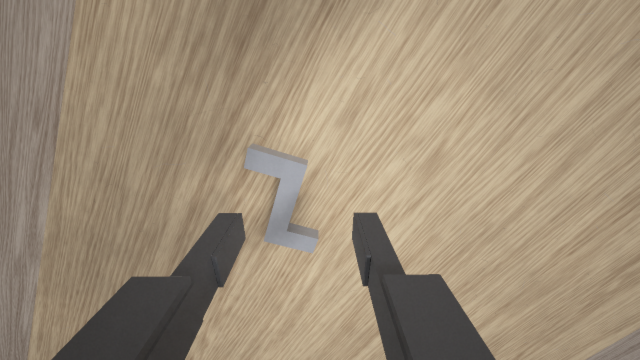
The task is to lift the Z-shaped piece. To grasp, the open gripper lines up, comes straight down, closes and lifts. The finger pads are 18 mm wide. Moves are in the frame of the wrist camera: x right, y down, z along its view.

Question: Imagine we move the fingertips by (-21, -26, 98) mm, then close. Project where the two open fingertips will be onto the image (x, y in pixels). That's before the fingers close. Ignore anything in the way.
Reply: (256, 180) and (318, 180)

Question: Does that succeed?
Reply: Yes.
